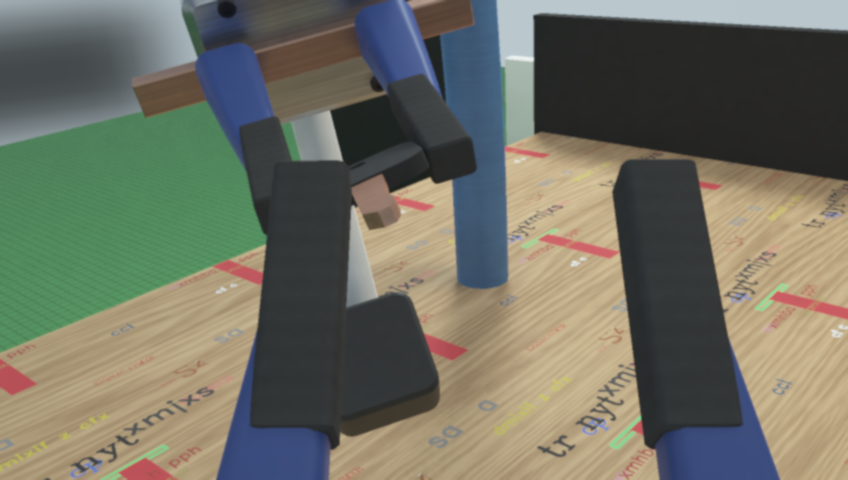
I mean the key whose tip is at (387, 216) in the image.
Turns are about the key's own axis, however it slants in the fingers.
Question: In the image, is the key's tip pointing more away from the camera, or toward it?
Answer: Toward
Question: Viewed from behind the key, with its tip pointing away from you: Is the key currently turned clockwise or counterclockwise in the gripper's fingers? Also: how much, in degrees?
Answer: Clockwise, 8°
